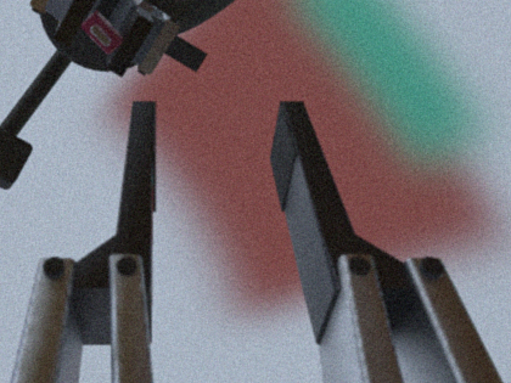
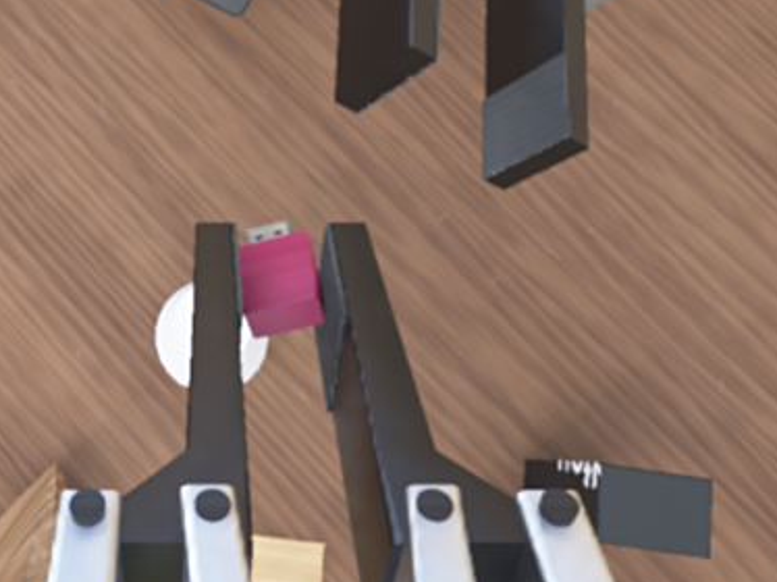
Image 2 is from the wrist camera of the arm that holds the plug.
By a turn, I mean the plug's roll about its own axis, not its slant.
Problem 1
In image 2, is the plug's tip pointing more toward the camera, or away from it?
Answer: away
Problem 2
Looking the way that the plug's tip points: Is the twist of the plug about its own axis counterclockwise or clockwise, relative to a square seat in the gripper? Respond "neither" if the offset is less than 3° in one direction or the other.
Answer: counterclockwise
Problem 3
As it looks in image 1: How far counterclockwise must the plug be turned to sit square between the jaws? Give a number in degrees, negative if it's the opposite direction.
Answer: 16
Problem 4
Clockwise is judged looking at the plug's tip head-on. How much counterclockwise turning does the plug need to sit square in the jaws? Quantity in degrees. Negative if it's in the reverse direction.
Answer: 16
